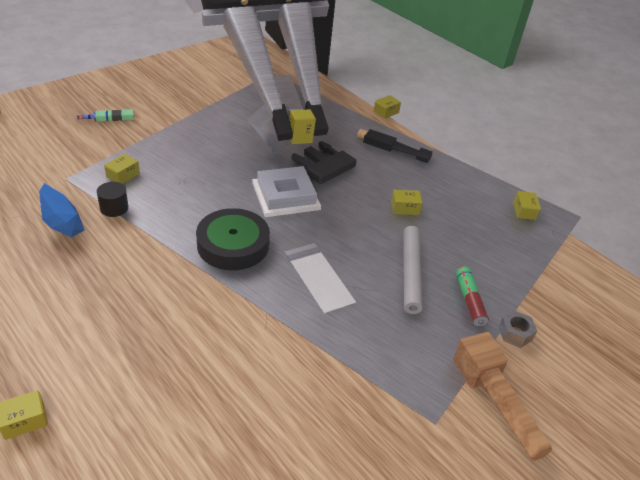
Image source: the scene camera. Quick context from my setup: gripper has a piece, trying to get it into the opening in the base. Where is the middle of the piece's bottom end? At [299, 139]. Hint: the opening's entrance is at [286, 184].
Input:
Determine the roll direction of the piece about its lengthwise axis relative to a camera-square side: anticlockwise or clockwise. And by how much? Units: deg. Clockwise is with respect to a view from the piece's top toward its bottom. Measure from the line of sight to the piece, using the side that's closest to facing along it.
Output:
20 degrees anticlockwise

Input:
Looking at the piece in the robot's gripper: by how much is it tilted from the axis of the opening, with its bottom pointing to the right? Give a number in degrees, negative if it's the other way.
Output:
-3

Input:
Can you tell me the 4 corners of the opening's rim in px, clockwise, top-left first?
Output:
[273, 180], [295, 177], [300, 188], [278, 191]

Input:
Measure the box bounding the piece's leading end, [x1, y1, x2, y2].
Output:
[288, 135, 310, 144]

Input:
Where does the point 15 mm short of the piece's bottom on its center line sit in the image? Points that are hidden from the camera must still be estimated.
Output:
[302, 121]

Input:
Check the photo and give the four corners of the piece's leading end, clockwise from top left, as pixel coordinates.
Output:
[288, 136], [306, 135], [310, 143], [292, 144]

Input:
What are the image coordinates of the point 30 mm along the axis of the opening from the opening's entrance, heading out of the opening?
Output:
[289, 151]

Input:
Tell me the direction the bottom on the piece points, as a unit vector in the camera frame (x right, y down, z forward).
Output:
[-0.14, 0.73, 0.67]

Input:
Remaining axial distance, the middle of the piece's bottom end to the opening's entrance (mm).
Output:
38.9 mm

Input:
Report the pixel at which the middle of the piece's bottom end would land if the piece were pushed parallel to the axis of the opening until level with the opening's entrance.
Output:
[296, 183]
